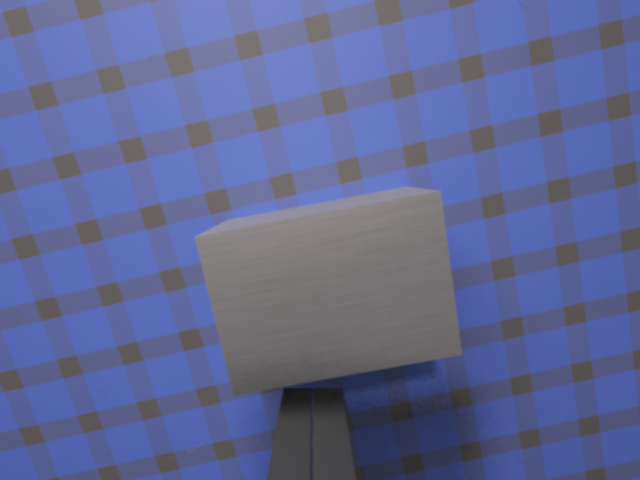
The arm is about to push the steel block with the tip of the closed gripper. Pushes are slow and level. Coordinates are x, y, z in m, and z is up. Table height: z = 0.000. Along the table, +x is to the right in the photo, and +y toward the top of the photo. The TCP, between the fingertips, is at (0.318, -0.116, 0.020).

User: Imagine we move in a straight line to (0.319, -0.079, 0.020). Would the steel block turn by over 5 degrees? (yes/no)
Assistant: yes
